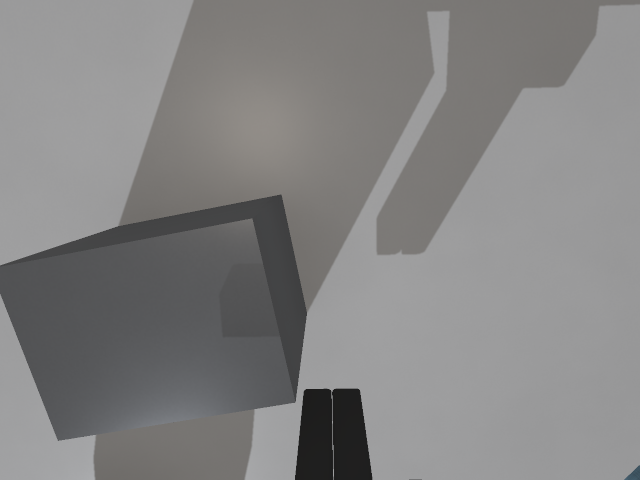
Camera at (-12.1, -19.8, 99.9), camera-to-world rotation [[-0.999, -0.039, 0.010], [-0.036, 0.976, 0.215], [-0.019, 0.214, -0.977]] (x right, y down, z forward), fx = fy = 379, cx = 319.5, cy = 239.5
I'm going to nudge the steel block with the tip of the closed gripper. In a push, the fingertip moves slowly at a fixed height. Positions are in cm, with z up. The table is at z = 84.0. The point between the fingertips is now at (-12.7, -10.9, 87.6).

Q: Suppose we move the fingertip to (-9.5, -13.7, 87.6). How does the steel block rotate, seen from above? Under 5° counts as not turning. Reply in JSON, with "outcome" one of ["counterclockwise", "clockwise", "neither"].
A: {"outcome": "counterclockwise"}

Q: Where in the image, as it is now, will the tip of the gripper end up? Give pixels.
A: (244, 333)

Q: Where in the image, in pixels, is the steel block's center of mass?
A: (188, 296)

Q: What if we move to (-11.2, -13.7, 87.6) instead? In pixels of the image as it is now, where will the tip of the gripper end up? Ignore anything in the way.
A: (293, 333)

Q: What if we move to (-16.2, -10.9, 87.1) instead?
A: (424, 401)

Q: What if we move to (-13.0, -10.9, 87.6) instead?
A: (341, 406)

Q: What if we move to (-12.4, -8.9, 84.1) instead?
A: (324, 394)
